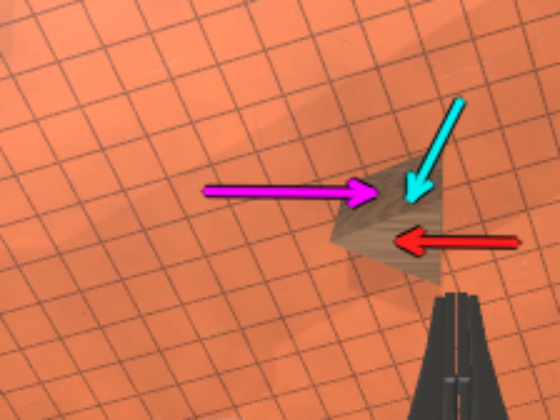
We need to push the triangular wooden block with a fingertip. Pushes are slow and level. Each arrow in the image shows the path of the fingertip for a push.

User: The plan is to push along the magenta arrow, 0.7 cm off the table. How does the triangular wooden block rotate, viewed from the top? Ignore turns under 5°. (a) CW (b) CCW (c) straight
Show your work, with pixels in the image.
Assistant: The push goes from [207, 191] to [371, 193].
In the image, it goes mostly right.
The center of mass is at [407, 212]. Projected to the push's height, it's at [409, 193].
The push's line passes through the center of mass.
Pushing right, through the center of mass, slides it with almost no turn.
Answer: c
